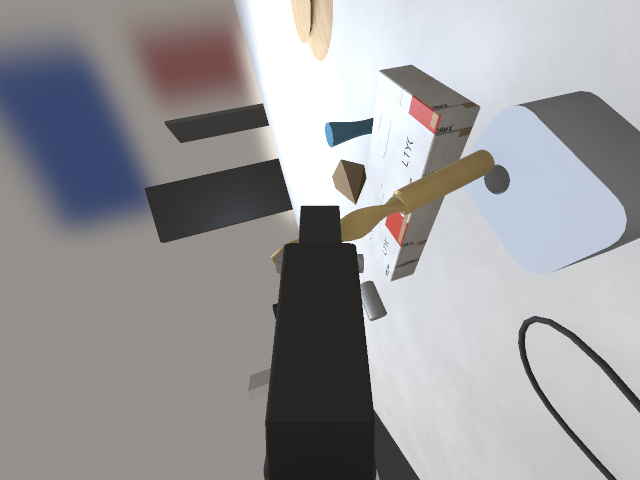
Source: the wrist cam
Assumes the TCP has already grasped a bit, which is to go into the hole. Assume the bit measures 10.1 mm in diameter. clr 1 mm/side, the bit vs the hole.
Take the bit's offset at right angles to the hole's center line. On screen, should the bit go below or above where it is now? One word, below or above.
below

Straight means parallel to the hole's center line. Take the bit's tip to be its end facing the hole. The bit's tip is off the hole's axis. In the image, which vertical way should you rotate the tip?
Down

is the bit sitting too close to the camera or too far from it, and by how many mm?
too far from the camera, 1.0 mm

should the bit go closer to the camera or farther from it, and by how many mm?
closer to the camera, 1.0 mm
